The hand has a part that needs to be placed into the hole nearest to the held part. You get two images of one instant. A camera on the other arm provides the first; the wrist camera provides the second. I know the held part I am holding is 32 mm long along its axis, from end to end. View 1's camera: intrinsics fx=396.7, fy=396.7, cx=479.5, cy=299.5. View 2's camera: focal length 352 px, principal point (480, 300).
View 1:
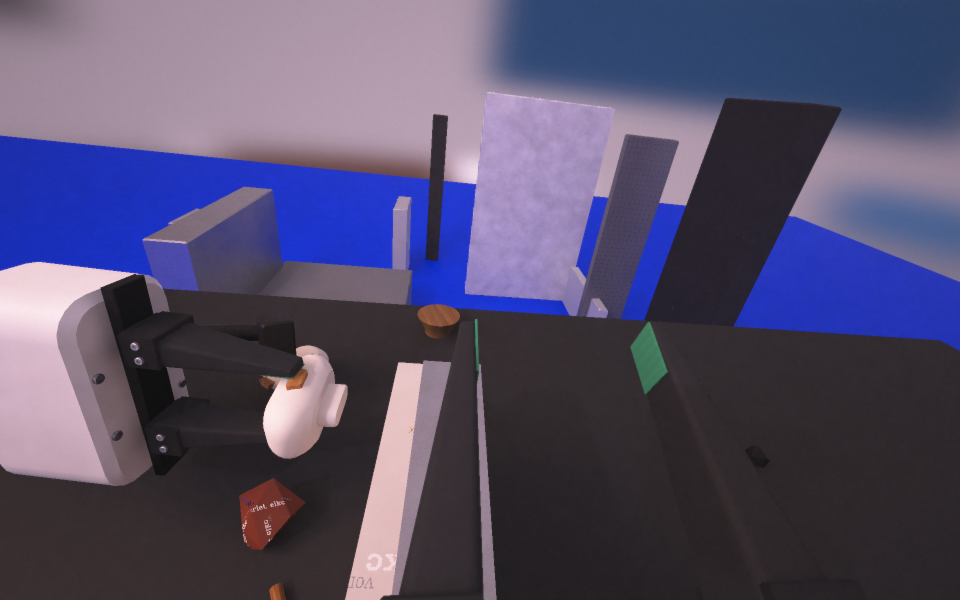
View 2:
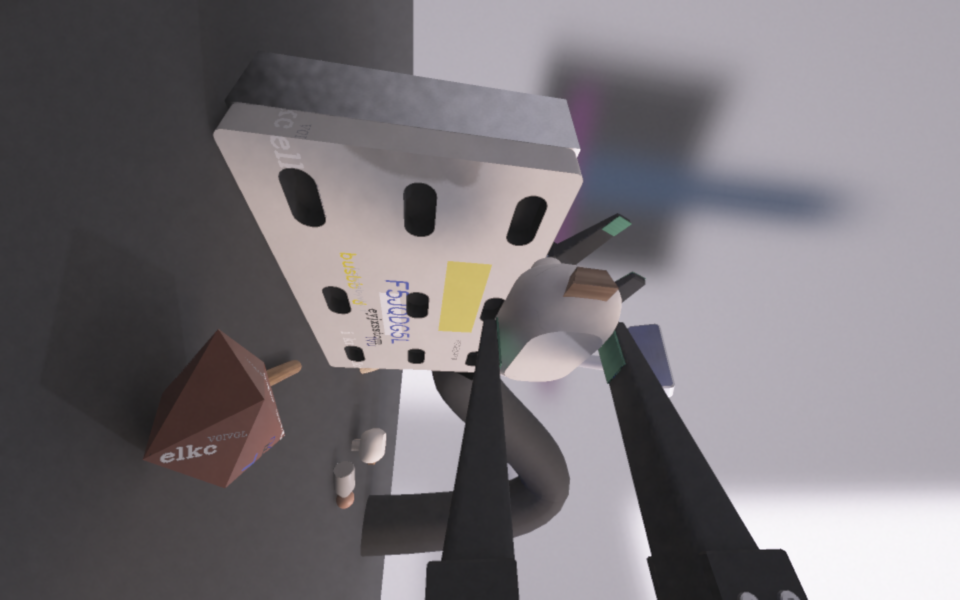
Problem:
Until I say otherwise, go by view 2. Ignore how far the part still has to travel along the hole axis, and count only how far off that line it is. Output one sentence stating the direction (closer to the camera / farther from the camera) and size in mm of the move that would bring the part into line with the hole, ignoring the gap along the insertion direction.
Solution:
Move it 2.2 mm closer to the camera.
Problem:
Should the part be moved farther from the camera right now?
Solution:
No
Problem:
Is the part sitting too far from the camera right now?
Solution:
Yes
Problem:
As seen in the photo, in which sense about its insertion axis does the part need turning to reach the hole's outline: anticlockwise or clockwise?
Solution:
anticlockwise
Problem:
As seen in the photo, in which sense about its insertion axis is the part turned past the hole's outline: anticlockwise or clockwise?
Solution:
clockwise
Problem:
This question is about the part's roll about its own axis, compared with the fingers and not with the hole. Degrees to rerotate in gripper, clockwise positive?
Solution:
-8°
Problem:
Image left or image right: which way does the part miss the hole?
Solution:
Image right
